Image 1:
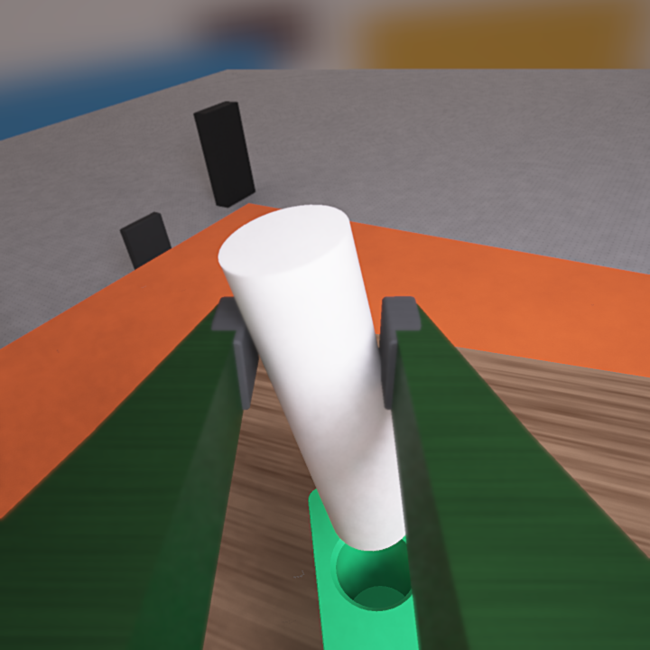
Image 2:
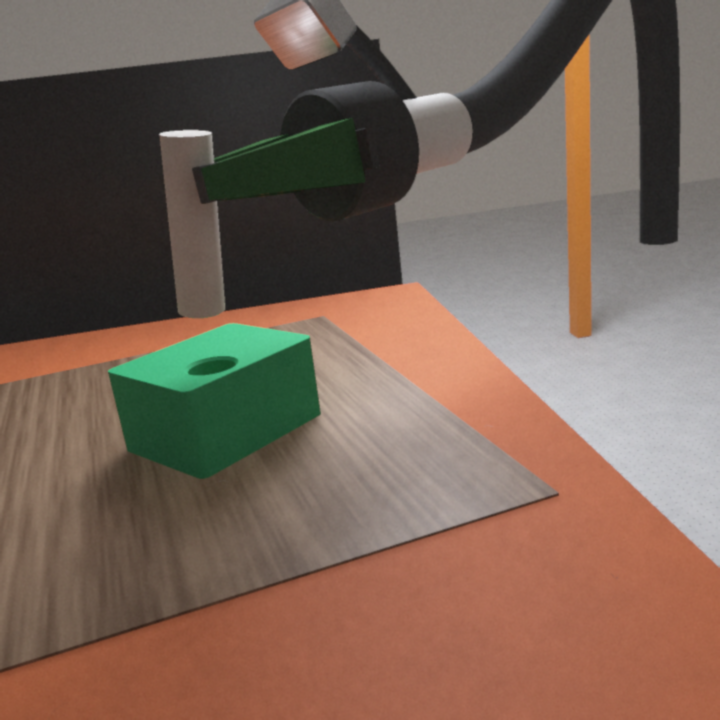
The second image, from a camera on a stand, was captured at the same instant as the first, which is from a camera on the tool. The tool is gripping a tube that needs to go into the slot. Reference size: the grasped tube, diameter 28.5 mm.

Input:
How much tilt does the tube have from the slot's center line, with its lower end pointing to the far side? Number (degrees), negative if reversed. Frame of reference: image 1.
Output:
2.0
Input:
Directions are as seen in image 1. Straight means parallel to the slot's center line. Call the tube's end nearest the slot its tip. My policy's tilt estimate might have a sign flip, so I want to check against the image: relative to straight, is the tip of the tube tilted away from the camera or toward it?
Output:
The tip is tilted away from the camera.
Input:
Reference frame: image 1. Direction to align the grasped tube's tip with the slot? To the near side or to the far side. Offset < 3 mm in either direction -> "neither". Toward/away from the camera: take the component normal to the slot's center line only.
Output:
neither
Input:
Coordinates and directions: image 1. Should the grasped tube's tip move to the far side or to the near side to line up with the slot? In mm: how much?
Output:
1.1 mm to the far side
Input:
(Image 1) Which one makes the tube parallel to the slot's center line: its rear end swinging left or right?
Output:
Right
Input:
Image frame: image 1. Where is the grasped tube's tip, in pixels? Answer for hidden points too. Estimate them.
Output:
(372, 510)
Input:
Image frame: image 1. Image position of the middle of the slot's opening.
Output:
(375, 563)
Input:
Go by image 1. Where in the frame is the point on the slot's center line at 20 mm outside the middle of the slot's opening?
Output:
(372, 533)
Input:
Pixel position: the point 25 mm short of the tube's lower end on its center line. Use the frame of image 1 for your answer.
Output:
(358, 466)
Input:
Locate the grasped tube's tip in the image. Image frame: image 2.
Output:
(201, 311)
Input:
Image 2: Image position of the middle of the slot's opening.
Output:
(211, 365)
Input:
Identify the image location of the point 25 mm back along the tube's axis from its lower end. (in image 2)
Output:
(198, 272)
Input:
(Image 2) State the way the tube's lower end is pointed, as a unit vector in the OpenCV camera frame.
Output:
[0.00, 0.92, 0.40]
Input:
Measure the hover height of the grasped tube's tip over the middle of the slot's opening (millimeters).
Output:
35.3
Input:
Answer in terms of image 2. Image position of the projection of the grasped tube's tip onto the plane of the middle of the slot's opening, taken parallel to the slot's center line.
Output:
(212, 364)
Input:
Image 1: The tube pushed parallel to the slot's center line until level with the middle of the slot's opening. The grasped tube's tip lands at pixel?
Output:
(378, 566)
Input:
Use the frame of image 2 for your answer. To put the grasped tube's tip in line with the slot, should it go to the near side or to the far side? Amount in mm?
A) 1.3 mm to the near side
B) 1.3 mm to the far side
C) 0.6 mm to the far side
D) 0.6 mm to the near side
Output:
A
